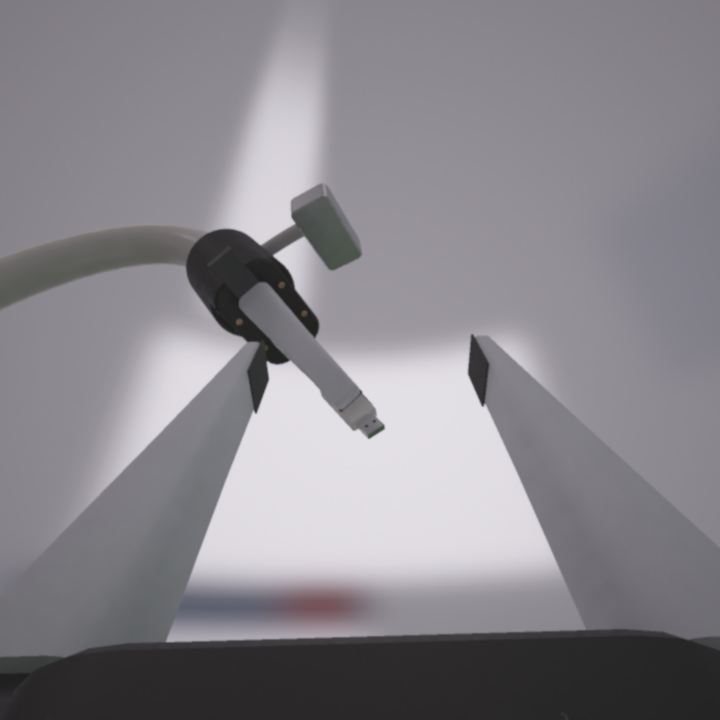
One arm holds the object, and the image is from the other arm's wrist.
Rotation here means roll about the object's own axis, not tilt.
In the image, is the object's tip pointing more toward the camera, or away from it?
toward

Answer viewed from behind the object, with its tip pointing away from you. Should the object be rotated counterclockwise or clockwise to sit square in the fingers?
clockwise
